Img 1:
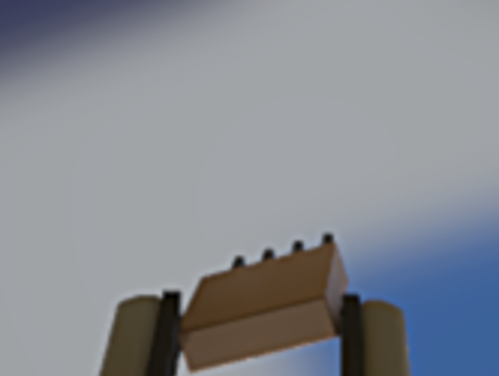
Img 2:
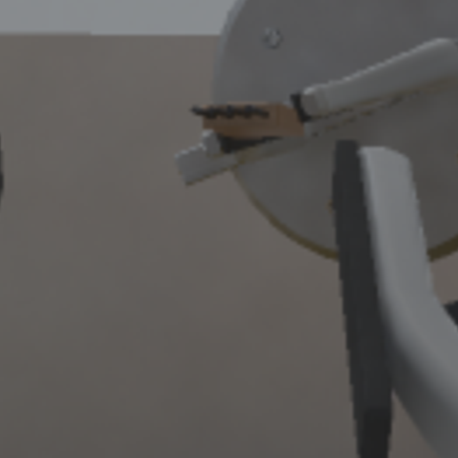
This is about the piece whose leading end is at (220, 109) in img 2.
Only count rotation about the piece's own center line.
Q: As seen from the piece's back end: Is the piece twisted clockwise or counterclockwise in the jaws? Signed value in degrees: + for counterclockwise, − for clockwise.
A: 19

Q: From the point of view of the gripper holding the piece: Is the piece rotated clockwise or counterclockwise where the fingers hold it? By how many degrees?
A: counterclockwise, 19°

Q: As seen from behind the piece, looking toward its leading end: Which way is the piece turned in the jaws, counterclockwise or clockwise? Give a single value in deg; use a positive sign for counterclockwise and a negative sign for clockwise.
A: 19

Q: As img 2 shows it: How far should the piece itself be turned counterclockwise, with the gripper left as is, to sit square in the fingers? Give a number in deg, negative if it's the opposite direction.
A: 19
